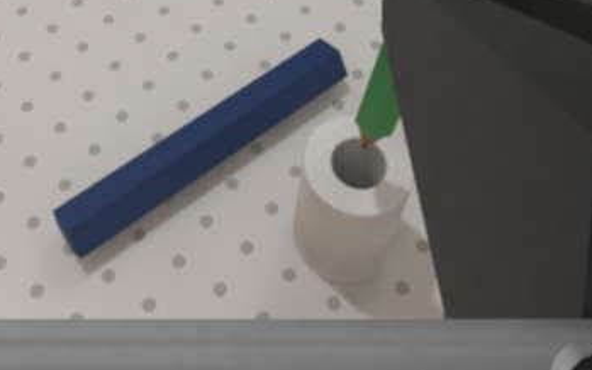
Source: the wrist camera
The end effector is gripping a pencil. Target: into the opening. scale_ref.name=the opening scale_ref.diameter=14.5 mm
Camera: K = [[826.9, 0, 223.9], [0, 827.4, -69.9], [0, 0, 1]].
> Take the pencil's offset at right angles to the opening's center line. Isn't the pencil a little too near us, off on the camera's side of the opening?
Yes

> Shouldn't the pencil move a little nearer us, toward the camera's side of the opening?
No

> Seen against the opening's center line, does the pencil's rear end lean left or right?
right

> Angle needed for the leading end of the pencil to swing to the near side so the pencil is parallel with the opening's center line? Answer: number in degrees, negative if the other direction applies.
9

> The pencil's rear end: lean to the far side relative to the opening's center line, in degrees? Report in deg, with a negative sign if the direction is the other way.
-9

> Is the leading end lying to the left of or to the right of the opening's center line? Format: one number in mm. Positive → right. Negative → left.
0

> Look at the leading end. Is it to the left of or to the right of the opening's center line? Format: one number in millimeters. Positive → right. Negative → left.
0
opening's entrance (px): [359, 162]
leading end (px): [364, 146]
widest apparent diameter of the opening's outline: 57 px
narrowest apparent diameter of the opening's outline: 49 px
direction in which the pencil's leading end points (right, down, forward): [0.00, 0.56, 0.83]
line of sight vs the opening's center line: 29°
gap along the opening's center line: 10 mm
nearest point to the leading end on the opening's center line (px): [364, 143]
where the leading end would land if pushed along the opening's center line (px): [359, 166]
